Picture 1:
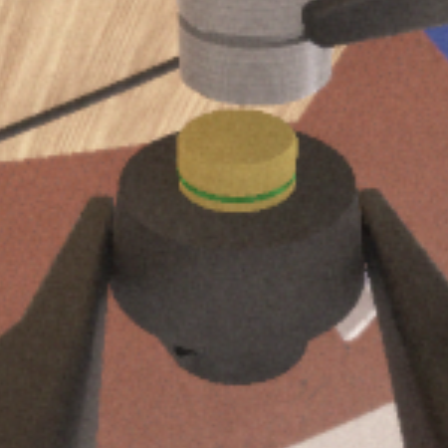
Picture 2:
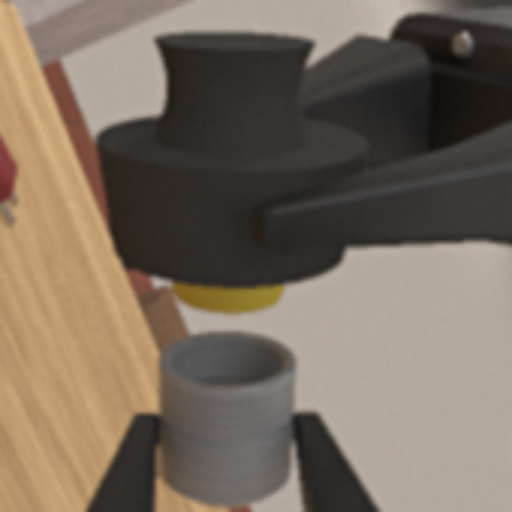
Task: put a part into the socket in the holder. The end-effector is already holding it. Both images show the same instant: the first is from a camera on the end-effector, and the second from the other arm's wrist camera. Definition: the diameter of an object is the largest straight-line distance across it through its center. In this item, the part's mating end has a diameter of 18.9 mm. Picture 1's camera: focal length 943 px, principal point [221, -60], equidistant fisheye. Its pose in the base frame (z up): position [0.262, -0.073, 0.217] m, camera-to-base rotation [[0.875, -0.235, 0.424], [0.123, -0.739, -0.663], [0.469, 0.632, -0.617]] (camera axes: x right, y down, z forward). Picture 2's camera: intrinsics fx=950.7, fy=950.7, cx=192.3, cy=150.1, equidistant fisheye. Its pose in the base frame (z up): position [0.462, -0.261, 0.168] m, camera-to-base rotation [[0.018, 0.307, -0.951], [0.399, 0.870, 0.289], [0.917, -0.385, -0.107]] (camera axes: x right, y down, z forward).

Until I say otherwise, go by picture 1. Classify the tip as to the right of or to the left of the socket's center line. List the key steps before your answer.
Tip at [237, 135], socket at [255, 70]
Gap along the axis ≈ 10.6 mm
Pushed straight in, it lands at [237, 75]
Its miss has a component of 18.1 px to the left
Scale that way ≈ 6.54 px/mm
Offset = 18.1 / 6.54 = 2.8 mm
Final answer: left

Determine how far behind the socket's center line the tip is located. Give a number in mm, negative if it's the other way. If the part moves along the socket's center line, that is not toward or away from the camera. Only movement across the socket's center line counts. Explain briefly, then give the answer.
Picture 1: tip at [237, 135], socket at [255, 70]
Picture 2: tip at [227, 293], socket at [227, 358]
Let g be the gap along the axis, d the offset away from picture 1's camera, and s the offset to the right in picture 1
s ≈ -2.8 mm
In picture 1 it looks 10.2 mm out along the axis: 0.89 g - 0.45 d = 10.2
In picture 2 it looks -0.1 mm across the axis (right is positive): -0.83 d + 0.55 s = -0.1
Solving: g = 10.6 mm, d = -1.7 mm
Final answer: -1.7
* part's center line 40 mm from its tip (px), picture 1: [237, 326]
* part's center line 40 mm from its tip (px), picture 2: [234, 55]
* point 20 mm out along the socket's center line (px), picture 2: [228, 247]
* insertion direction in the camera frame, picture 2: [0.00, 0.97, 0.23]
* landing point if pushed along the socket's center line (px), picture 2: [226, 350]
